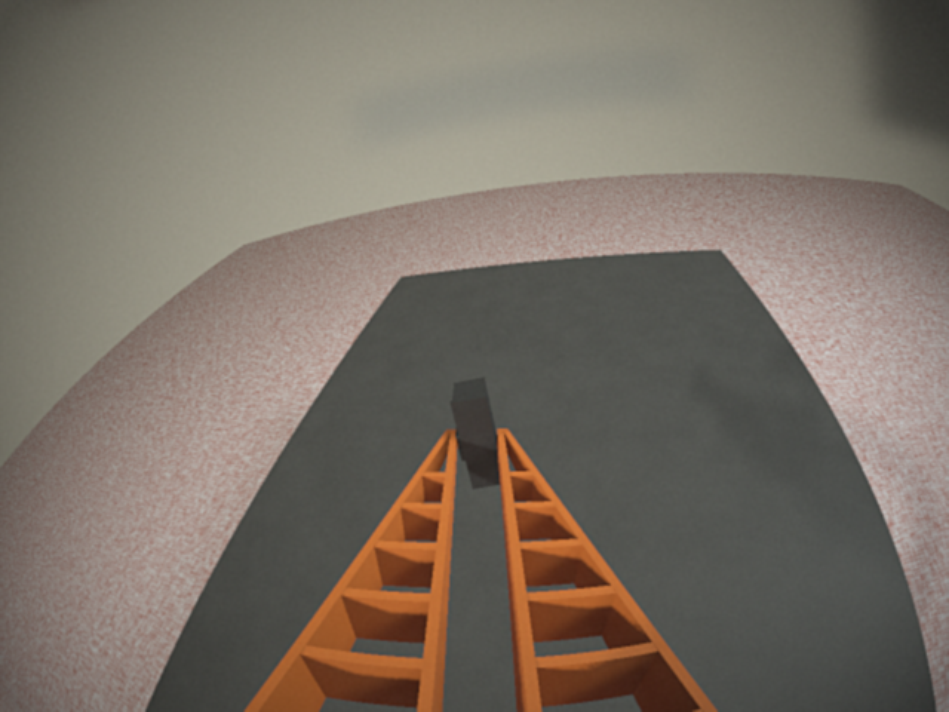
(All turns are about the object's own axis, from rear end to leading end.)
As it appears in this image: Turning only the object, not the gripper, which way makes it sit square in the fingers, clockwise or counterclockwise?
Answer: clockwise
